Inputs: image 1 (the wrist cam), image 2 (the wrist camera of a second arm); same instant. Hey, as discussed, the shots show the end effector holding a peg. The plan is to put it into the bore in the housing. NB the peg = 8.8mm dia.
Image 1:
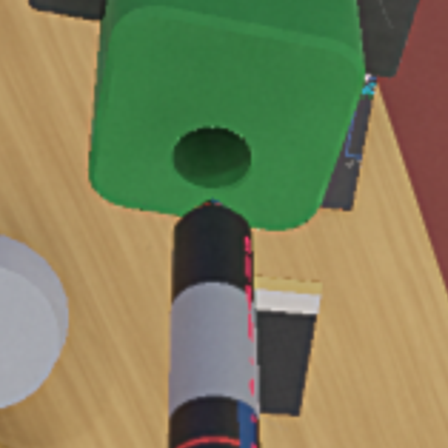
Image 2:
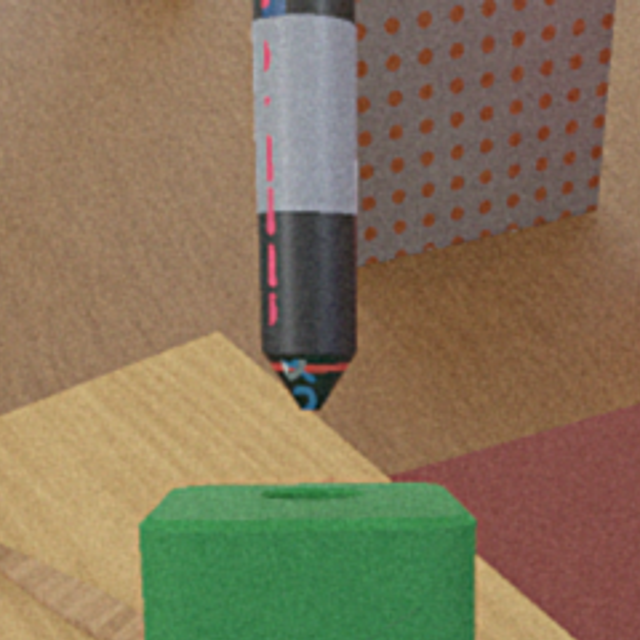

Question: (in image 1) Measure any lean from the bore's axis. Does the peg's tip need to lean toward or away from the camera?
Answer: It needs to lean toward the camera.

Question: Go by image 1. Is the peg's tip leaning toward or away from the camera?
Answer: It's leaning away from the camera.
